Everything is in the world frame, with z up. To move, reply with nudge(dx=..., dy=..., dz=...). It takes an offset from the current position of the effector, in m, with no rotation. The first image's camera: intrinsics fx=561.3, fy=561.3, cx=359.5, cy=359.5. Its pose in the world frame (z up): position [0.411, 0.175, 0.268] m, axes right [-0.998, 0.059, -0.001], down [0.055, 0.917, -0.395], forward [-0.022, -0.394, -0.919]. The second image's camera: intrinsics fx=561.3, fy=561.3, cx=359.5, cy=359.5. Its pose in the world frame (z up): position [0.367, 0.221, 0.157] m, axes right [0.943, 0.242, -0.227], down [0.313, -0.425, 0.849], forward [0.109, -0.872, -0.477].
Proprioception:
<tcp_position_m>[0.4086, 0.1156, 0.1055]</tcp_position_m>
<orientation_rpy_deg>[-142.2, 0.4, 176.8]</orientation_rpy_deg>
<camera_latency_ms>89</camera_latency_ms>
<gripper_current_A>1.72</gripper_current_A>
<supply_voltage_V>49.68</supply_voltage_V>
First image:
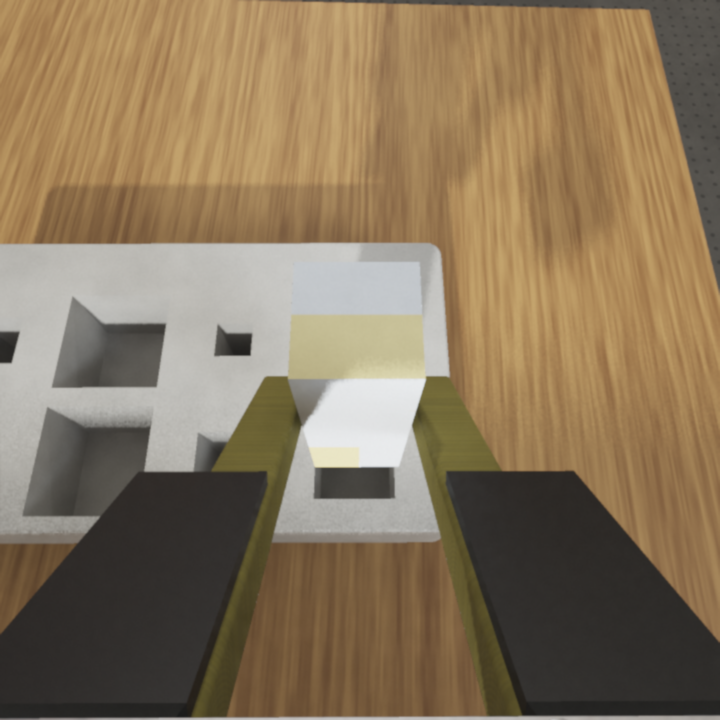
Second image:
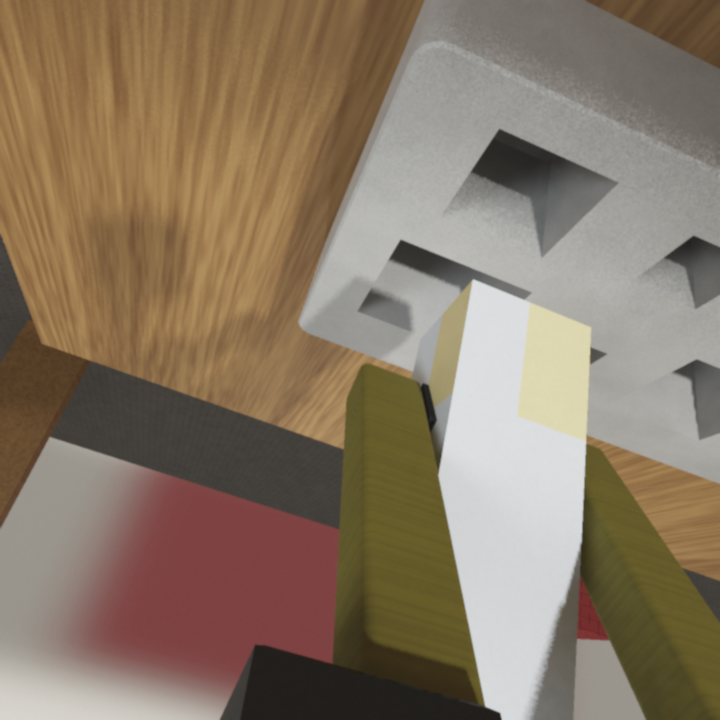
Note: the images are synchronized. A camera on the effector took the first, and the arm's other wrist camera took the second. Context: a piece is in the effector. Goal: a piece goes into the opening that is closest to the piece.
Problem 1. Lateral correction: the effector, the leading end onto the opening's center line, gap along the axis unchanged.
nudge(dx=0.0013, dy=0.0010, dz=0.0000)

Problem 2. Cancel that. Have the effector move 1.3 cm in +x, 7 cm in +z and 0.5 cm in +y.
nudge(dx=0.0130, dy=0.0050, dz=0.0700)
